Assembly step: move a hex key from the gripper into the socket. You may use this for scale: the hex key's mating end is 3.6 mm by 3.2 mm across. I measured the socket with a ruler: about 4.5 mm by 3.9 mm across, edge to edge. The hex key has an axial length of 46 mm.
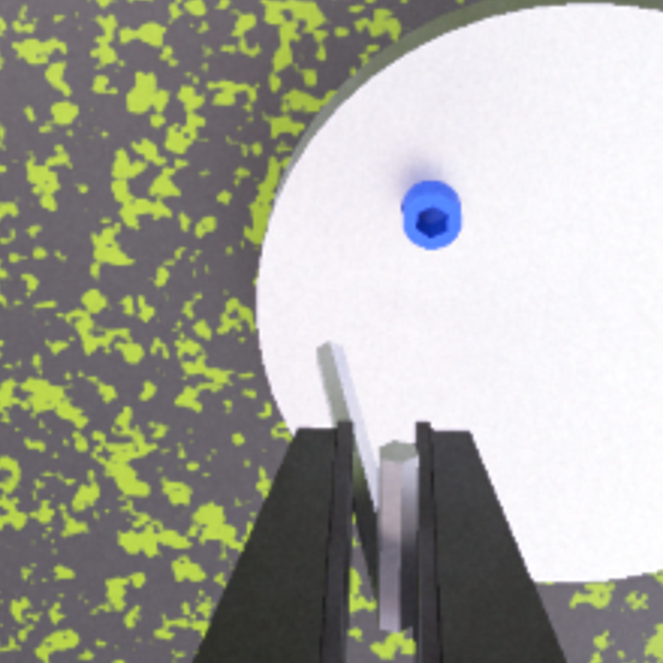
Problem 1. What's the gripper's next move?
Tilt the hex key's tail end 10° left, pivoting on its leading end. Turn it 5° clockwise, as seen from its tail end. Move the hex key 12 mm right and 10 mm closer to the camera. Then slide it straight in.
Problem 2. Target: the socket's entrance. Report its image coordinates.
(432, 222)
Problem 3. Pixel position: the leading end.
(329, 352)
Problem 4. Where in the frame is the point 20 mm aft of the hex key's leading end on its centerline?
(354, 449)
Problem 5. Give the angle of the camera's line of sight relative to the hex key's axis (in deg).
31
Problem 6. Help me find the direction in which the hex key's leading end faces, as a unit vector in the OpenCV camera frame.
[-0.17, -0.31, 0.93]
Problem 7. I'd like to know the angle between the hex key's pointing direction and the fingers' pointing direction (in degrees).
10
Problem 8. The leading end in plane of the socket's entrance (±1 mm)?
no
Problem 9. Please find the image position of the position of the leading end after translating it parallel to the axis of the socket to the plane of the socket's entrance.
(334, 295)
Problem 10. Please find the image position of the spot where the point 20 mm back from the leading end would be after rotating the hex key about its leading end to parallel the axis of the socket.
(321, 447)
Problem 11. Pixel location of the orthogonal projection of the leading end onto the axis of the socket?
(435, 274)
